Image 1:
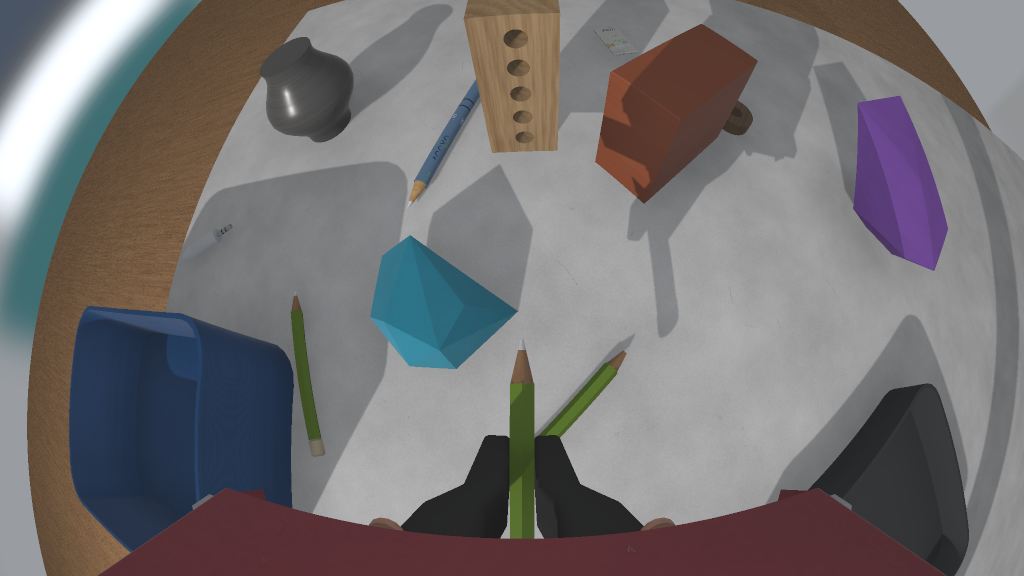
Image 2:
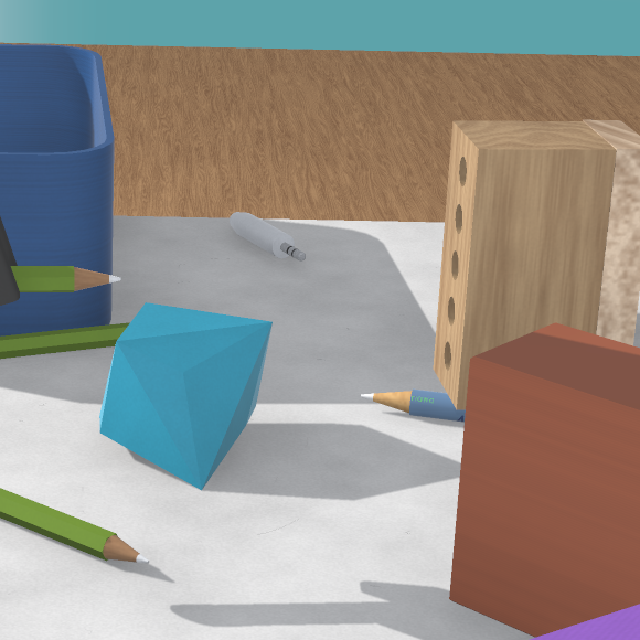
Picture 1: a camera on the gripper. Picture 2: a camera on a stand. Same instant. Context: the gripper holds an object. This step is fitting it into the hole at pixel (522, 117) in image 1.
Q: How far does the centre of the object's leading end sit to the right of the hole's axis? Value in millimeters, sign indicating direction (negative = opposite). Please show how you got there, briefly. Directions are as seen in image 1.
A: Leading end at (522, 339), hole at (522, 117)
Gap along the axis ≈ 87.3 mm
Pushed straight in, it lands at (522, 100)
Its miss has a component of 0.8 px left
Scale that way ≈ 2.63 px/mm
Offset = 0.8 / 2.63 = 0.3 mm
Answer: -0.3
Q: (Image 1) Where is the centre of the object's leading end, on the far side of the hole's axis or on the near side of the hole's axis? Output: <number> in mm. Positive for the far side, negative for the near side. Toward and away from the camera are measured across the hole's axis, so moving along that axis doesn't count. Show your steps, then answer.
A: Image 1: leading end at (522, 339), hole at (522, 117)
Image 2: leading end at (120, 279), hole at (451, 311)
Let g be the gap along the axis, d the offset away from image 1's camera, and s the offset to the right in image 1
s ≈ -0.3 mm
In image 1 it looks 56.6 mm out along the axis: 0.72 g + 0.69 d = 56.6
In image 2 it looks -8.6 mm across the axis (down is positive): 0.92 d + 0.39 s = -8.6
Solving: g = 87.4 mm, d = -9.2 mm
Answer: -9.2
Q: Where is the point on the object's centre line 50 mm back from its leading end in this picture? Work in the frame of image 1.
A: (522, 521)
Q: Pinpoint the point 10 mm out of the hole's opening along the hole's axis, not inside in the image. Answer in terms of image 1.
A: (522, 135)
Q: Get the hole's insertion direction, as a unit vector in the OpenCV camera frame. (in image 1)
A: [0.00, -0.95, 0.31]
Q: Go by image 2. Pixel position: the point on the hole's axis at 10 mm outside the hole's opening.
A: (413, 311)
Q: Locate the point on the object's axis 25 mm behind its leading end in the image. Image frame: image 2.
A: (23, 279)
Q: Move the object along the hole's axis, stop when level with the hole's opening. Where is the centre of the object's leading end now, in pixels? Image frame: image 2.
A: (454, 278)
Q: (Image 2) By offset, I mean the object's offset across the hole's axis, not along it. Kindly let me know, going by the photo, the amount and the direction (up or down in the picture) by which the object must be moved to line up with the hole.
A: Down, 8.6 mm
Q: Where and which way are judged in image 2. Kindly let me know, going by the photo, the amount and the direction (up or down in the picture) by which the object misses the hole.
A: Up, 8.6 mm
